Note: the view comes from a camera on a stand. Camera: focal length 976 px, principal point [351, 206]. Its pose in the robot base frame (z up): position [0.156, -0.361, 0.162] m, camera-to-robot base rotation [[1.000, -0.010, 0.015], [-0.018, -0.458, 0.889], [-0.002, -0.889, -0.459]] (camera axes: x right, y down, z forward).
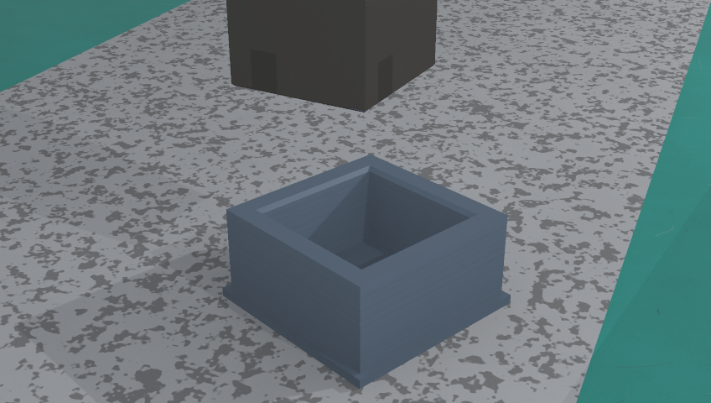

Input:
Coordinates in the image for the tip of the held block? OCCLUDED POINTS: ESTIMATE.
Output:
[335, 75]
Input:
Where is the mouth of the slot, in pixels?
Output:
[366, 212]
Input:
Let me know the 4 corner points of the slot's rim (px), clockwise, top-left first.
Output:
[261, 210], [369, 167], [471, 214], [361, 265]
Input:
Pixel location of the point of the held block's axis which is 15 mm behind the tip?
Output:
[335, 20]
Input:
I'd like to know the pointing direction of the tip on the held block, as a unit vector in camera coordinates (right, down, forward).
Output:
[0.00, 0.89, 0.46]
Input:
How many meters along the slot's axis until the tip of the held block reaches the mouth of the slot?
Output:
0.0444 m
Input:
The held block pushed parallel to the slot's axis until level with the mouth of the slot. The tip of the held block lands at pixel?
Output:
[337, 224]
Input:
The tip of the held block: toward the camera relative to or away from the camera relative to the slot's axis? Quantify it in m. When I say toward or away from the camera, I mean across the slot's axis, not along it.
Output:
toward, 0.0073 m
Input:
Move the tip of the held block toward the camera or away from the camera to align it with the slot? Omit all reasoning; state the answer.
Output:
away
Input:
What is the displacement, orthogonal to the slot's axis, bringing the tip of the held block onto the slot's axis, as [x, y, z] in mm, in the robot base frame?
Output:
[8.4, 7.1, 0.0]
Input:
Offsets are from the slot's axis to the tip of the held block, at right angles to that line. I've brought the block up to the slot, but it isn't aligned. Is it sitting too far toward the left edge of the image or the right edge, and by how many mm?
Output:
The left edge, 8.3 mm
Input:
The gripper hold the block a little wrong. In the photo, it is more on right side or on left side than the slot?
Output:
Left side
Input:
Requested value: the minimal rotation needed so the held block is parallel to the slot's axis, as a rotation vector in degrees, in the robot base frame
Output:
[0, 0, 0]
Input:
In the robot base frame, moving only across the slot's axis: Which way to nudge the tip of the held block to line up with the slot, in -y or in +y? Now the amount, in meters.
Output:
+y, 0.0071 m
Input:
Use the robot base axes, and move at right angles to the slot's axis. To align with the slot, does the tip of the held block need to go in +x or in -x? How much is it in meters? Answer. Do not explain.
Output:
+x, 0.0084 m
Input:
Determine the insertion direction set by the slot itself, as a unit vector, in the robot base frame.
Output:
[0.00, 0.00, -1.00]
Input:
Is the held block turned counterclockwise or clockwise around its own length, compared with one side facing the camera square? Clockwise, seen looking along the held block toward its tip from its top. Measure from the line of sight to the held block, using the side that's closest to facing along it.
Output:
clockwise
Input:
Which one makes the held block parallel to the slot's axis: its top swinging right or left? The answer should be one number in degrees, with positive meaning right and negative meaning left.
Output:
0
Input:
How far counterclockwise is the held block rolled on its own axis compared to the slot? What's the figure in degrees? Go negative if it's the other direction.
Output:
18
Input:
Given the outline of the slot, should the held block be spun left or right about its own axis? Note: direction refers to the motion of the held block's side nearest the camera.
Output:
left
